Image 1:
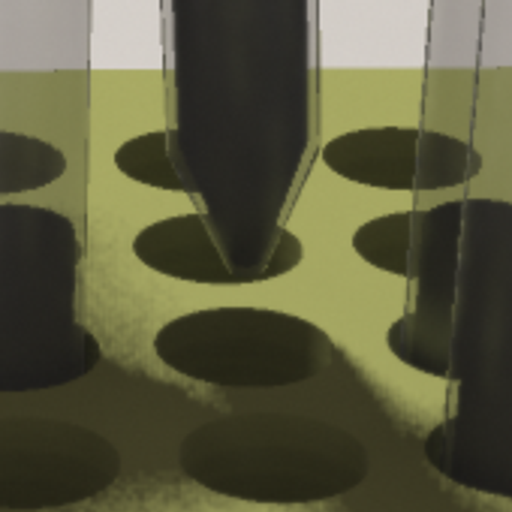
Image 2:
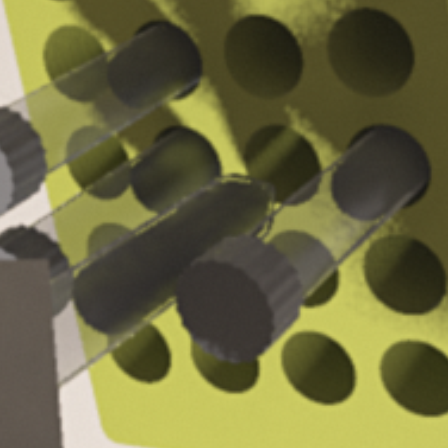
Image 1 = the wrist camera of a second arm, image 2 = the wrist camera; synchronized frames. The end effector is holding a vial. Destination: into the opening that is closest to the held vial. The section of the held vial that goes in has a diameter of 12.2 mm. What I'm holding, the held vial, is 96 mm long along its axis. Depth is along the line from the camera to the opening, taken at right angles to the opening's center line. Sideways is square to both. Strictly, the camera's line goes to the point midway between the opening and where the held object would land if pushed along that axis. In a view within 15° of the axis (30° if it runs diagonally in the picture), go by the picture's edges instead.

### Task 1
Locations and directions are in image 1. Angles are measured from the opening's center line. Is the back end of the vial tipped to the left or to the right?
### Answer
left
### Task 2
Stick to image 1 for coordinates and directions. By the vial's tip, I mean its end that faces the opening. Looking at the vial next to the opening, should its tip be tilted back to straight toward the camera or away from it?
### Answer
Its tip should be tilted back toward the camera.
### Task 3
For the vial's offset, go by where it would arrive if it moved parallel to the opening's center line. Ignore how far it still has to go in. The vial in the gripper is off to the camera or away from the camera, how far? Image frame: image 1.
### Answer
Away from the camera, 2 mm.
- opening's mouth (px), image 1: (244, 346)
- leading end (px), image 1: (246, 267)
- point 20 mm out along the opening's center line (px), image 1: (256, 113)
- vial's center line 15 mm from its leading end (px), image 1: (242, 100)
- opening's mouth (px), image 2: (282, 165)
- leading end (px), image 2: (267, 191)
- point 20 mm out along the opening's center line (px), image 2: (223, 210)
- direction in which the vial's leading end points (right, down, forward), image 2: [0.50, -0.26, 0.83]
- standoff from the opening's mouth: 0.006 m
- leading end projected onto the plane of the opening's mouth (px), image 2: (283, 178)
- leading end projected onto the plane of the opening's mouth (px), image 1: (243, 334)
